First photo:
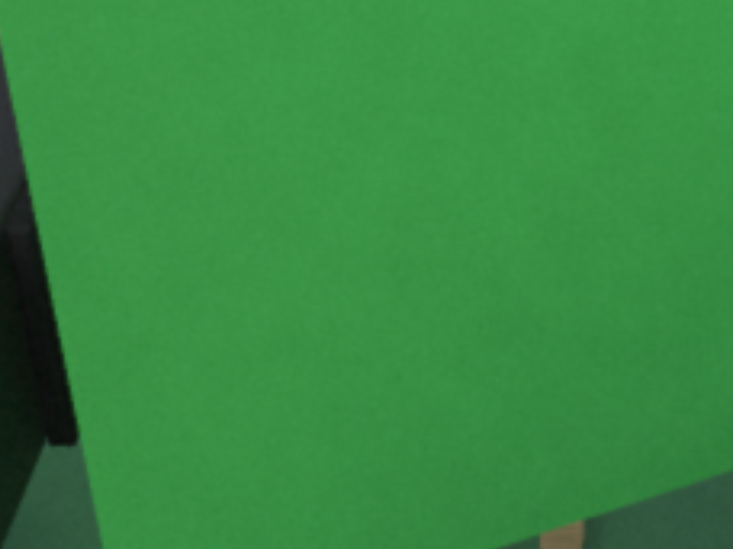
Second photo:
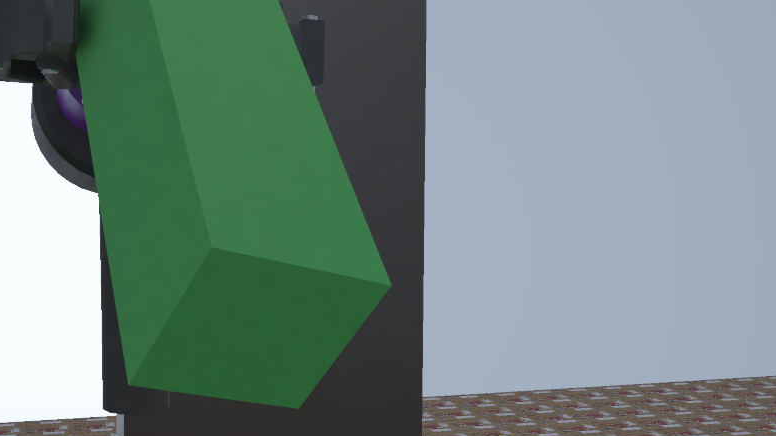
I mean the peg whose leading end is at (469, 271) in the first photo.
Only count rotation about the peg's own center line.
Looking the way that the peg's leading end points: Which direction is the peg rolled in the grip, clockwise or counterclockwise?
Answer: Counterclockwise

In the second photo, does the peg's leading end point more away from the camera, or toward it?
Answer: Toward

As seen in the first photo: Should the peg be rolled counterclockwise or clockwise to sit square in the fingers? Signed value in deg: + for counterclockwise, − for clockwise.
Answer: -17
